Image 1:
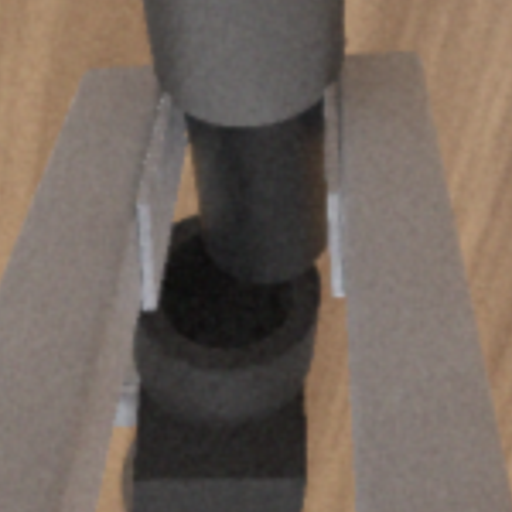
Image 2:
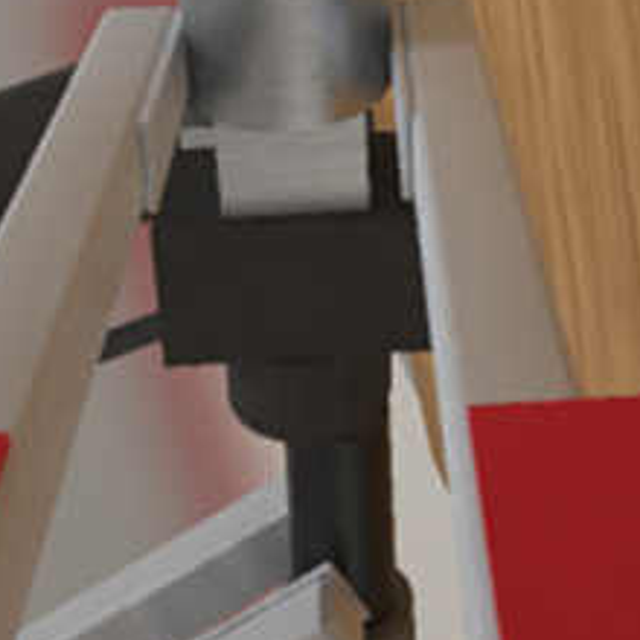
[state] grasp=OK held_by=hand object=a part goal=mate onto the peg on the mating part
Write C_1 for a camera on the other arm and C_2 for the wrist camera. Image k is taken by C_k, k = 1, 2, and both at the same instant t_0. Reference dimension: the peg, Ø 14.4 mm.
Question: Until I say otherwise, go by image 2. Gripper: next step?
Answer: Swing the part's tail end 6 degrees away from the viewer, pivoting on its leading end. Shift the part 0.0032 m to the right and 0.0047 m away from the viewer. Then guide it straight on.
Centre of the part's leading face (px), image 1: (227, 286)
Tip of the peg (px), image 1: (267, 226)
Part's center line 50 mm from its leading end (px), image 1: (213, 496)
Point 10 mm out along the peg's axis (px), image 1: (272, 276)
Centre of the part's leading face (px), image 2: (310, 384)
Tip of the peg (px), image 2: (336, 407)
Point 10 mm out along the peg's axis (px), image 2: (333, 339)
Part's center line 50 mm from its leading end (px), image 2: (288, 33)
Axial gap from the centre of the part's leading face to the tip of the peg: 0.0069 m
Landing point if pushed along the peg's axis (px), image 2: (313, 432)
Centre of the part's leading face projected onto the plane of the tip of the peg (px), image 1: (223, 251)

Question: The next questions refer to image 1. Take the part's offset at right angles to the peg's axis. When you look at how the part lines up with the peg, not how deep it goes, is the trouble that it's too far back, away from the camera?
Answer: No

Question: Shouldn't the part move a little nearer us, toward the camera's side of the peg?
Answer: No
